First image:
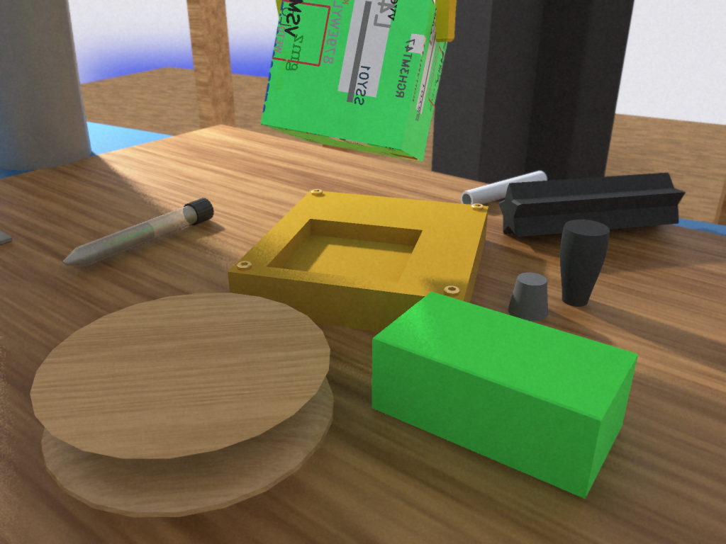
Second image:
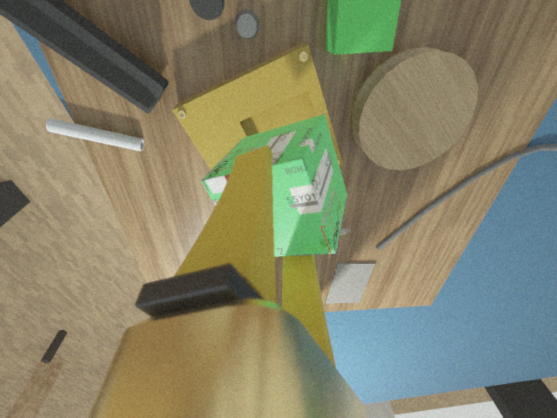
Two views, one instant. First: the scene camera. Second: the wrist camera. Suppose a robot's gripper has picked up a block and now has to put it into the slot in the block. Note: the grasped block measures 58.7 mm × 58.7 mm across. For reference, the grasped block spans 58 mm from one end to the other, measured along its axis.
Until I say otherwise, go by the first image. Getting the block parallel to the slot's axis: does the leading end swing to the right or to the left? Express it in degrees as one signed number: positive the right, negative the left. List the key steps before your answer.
Leading end at [347, 145]
50 mm back along its center line: [370, 28]
If it were straight, that would be at [346, 23]
The difference has a component of 23.8 px to the right
At about 2.4 px/mm, that's 23.8 / 2.4 = 9.9 mm
Its tail end leans asin(9.9 / 50) = 11° that way, so its leading end points to the left
Answer: 11
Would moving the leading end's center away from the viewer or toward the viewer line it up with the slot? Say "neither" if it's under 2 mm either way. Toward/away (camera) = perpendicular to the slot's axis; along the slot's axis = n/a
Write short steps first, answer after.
The first image: leading end at [347, 145], slot at [349, 247]
The second image: leading end at [295, 166], slot at [286, 139]
Let g be the gap along the axis, d the offset away from the first image's camera, and s the offset to the right in the first image
s ≈ -0.3 mm
In the first image it looks 44.7 mm out along the axis: 0.91 g + 0.41 d = 44.7
In the second image it looks 1.4 mm across the axis (right is positive): -0.92 d - 0.4 s = 1.4
Solving: g = 49.7 mm, d = -1.4 mm
Answer: neither
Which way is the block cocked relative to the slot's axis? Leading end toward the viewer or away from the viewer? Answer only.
toward
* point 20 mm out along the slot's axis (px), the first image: [349, 207]
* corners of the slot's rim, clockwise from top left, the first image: [310, 218], [422, 230], [397, 282], [266, 266]
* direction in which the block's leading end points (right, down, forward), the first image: [-0.19, 0.97, 0.13]
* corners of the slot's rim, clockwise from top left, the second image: [239, 121], [308, 90], [329, 155], [268, 180]
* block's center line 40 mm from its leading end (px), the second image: [278, 198]
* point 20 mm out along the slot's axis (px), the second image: [289, 149]
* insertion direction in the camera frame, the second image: [-0.07, -0.59, 0.80]
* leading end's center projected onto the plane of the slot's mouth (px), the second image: [288, 139]
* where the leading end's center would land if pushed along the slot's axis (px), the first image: [348, 248]
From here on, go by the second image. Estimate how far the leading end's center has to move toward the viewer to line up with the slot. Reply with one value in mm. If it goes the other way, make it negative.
-0.2
